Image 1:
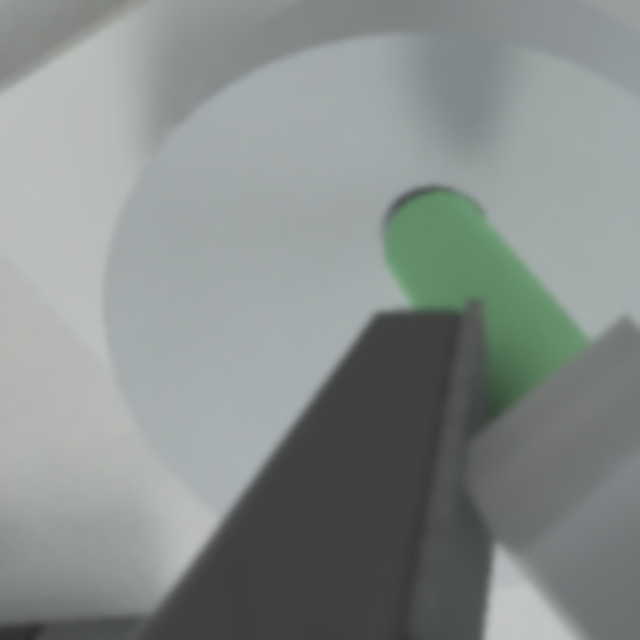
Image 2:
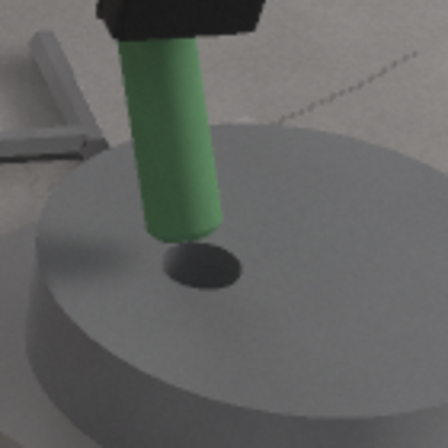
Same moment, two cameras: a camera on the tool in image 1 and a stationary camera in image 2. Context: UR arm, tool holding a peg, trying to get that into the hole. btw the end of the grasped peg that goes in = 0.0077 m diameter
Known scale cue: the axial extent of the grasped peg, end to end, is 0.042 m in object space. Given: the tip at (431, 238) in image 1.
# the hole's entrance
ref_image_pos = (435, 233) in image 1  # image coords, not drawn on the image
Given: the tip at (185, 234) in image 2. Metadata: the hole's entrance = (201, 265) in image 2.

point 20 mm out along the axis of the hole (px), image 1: (397, 406)
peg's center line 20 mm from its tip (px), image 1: (518, 354)
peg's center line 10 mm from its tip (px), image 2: (171, 139)
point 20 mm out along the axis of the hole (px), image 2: (228, 100)
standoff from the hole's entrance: 3.8 mm
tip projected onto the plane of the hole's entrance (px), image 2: (181, 265)
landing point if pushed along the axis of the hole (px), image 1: (438, 210)
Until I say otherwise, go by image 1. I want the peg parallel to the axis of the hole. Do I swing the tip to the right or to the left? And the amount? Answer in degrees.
19.5 degrees right
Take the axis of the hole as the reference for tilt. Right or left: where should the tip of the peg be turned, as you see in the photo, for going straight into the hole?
right
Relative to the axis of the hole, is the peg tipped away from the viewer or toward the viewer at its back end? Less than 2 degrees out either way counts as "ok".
toward
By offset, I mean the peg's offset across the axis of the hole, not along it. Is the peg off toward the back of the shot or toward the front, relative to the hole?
Toward the front
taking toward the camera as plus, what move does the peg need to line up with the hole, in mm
-2.0 mm
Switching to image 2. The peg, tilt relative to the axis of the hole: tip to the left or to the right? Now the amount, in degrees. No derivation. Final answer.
17.0 degrees right
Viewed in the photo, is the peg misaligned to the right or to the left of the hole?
Left
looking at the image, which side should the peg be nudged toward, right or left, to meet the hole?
right
